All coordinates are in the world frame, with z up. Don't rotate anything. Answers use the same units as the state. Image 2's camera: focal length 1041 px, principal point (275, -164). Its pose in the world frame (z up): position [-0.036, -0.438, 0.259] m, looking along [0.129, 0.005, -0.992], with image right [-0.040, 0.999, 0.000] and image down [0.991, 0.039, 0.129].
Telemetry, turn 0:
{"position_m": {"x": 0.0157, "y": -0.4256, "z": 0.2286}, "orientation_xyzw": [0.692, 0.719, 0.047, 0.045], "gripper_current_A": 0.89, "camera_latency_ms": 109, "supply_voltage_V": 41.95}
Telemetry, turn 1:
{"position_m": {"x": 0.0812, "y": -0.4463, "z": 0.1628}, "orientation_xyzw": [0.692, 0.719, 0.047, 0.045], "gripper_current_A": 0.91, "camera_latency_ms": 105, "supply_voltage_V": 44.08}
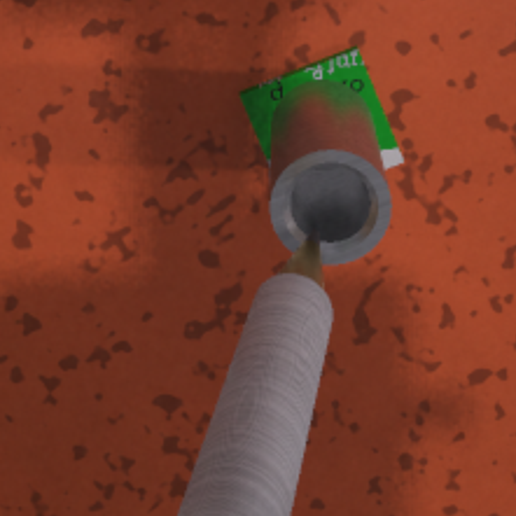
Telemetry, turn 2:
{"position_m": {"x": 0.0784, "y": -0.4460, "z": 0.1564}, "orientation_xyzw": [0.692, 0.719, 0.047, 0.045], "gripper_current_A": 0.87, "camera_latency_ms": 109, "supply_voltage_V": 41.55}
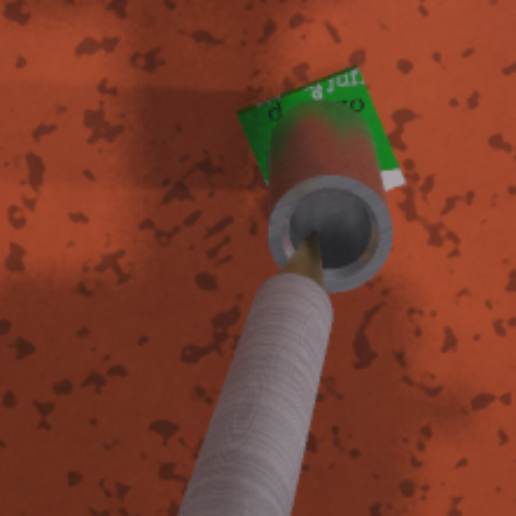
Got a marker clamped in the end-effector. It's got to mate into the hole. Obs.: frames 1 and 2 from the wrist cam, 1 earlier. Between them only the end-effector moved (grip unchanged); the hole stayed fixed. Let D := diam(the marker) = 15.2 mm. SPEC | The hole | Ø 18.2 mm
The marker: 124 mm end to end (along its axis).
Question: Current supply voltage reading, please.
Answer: 41.55 V
